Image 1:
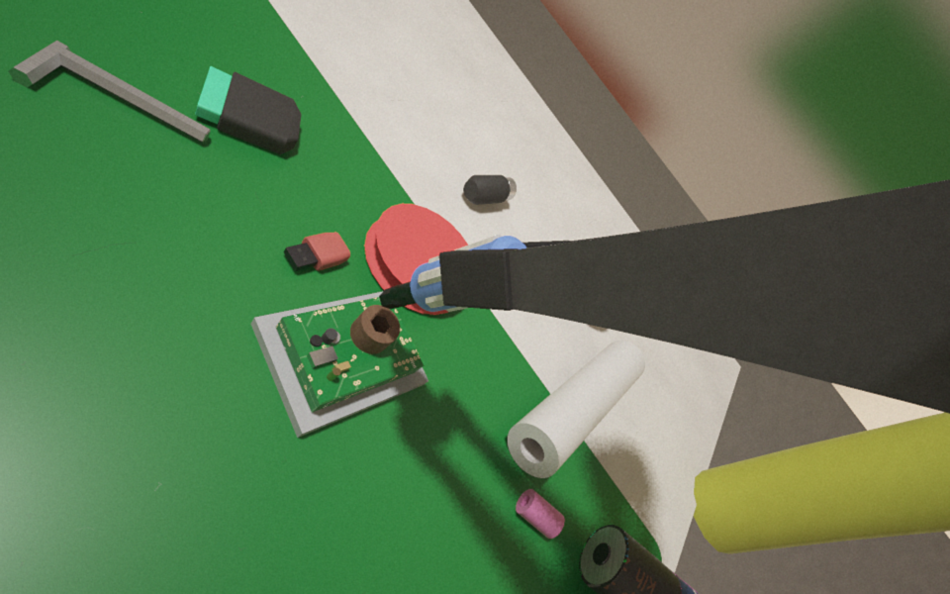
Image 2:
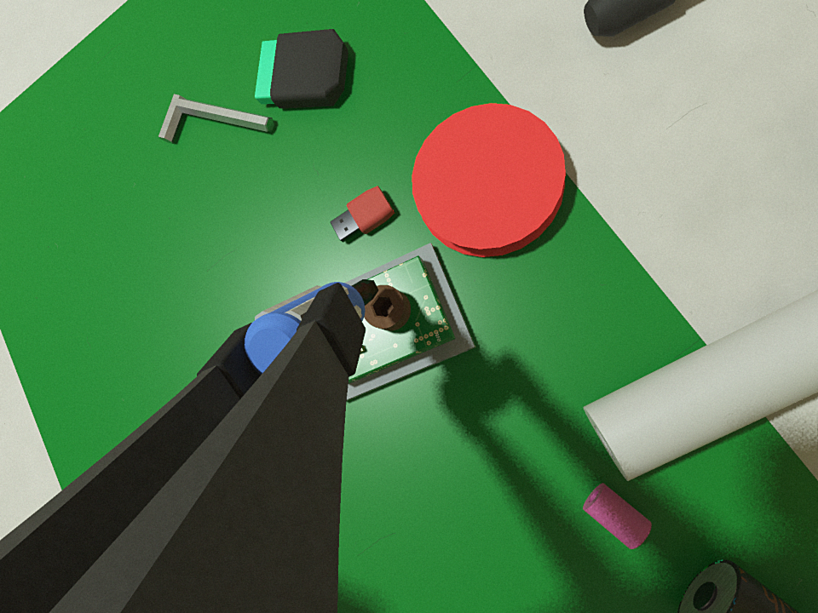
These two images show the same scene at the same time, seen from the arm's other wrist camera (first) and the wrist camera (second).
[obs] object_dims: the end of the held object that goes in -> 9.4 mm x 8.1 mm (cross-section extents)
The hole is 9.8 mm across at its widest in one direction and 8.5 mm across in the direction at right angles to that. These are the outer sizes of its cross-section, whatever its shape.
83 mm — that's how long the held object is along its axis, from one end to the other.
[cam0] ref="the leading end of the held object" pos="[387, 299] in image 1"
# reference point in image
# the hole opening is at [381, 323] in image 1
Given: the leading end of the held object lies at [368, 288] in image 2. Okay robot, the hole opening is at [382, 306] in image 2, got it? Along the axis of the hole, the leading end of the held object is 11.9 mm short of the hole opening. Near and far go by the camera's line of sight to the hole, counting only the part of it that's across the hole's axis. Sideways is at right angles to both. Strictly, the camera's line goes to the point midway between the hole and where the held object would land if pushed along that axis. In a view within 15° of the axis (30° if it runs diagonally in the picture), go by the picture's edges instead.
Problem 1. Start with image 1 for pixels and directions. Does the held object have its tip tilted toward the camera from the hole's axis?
no

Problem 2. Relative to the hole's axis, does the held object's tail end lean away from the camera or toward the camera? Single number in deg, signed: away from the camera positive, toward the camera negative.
-15

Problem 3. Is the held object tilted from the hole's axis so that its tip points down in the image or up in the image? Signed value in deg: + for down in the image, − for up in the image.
-15

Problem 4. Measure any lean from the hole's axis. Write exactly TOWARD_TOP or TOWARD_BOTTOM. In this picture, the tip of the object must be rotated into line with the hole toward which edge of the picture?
TOWARD_BOTTOM

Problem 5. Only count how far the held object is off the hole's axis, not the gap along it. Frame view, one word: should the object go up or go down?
down

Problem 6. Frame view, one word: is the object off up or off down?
up

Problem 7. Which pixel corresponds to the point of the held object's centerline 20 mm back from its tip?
[411, 292]

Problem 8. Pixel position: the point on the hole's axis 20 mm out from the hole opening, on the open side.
[402, 303]

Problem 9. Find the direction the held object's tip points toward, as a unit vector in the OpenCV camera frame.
[-0.63, 0.14, 0.77]

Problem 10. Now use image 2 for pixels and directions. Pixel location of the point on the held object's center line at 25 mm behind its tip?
[348, 302]

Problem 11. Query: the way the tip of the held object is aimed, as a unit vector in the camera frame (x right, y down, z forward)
[0.21, -0.23, 0.95]

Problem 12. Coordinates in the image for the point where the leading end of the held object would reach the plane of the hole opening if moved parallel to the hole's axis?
[377, 293]

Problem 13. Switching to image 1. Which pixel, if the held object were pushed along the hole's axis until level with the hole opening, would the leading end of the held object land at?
[375, 311]

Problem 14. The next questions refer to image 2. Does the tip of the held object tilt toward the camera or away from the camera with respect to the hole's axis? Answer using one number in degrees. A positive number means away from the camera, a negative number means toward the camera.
11

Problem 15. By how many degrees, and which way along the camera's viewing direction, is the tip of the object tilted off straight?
11° away from the camera
